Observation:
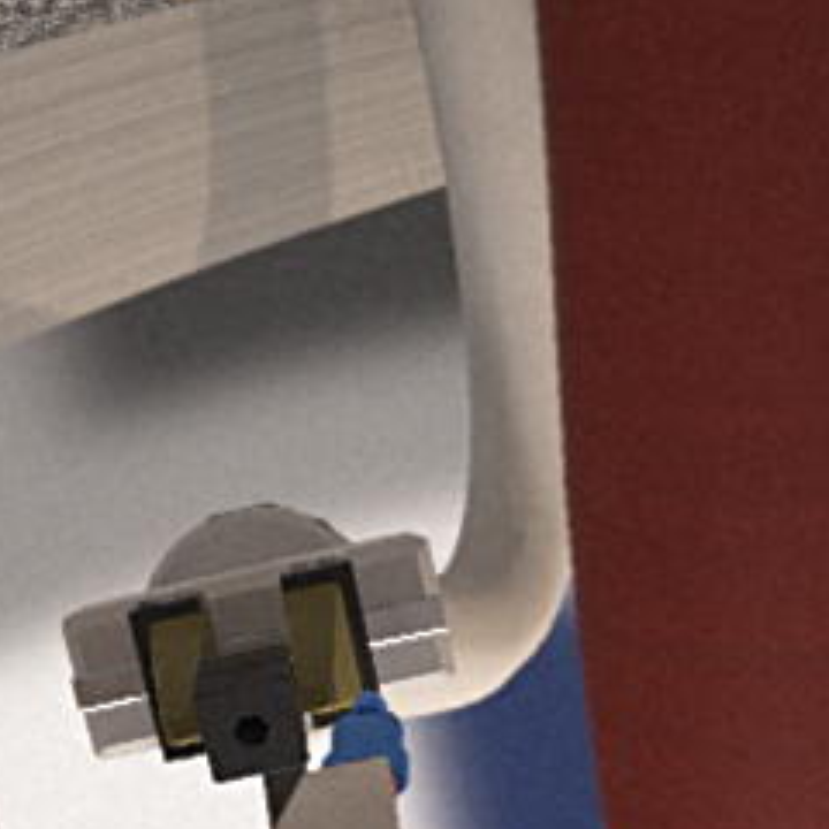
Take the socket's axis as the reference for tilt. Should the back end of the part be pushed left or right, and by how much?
Right, 6°
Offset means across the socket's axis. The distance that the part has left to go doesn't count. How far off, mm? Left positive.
-20.8 mm
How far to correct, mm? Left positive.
20.8 mm
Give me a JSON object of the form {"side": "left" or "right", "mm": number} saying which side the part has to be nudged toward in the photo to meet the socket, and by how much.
{"side": "left", "mm": 20.8}
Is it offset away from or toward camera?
Toward
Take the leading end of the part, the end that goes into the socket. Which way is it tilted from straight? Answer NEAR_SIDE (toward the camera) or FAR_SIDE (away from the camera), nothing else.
FAR_SIDE
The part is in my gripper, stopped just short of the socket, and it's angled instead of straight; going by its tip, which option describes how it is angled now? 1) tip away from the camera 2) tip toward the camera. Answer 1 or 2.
1
